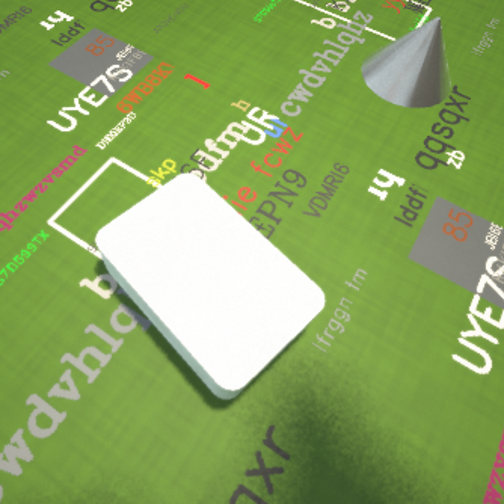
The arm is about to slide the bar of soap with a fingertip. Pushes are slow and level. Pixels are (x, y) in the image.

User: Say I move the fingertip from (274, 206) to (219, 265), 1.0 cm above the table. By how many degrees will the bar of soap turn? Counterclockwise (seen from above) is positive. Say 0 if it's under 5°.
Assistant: 0
